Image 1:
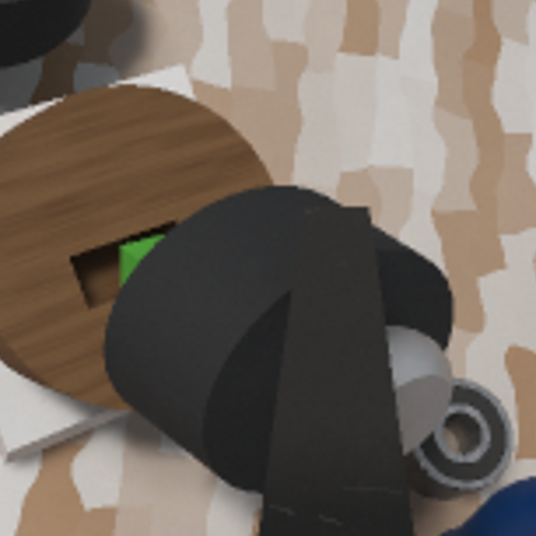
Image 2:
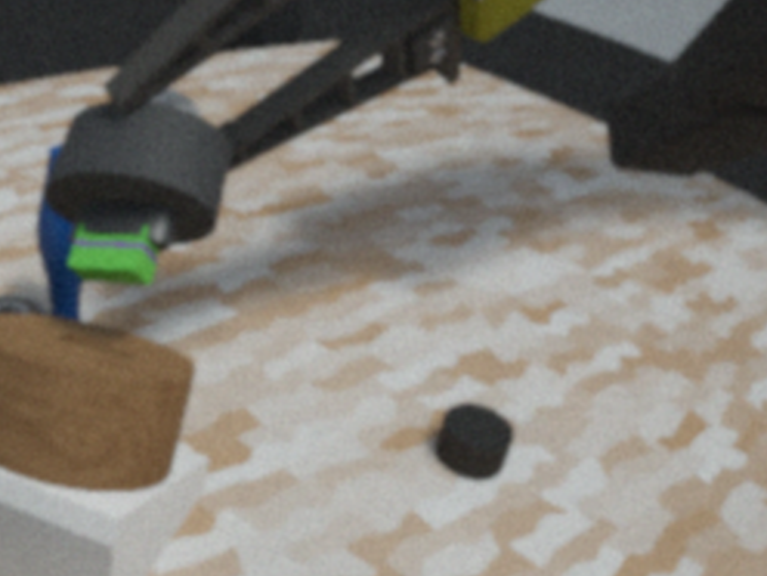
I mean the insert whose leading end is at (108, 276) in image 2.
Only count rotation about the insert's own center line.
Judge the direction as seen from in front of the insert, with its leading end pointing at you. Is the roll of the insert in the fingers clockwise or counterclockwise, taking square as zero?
counterclockwise

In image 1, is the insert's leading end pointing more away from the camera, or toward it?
away
